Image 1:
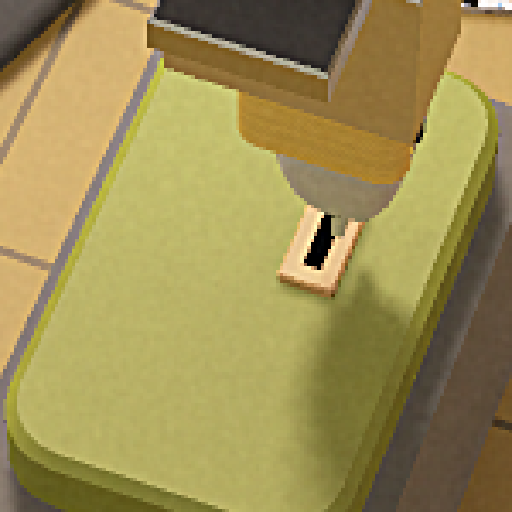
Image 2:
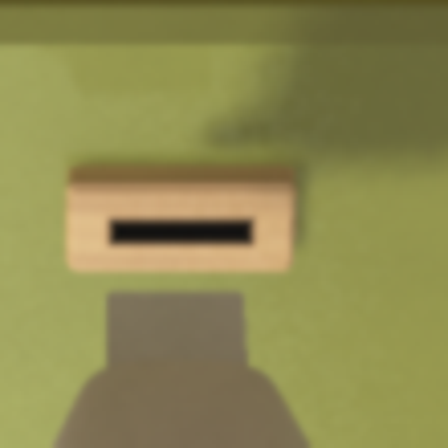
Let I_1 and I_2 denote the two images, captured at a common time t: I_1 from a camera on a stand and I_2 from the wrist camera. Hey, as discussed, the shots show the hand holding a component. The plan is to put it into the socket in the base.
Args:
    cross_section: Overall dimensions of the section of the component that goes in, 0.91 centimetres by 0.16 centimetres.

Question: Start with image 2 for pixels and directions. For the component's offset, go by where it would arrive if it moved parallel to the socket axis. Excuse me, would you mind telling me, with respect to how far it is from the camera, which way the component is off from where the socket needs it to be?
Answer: Too near the camera
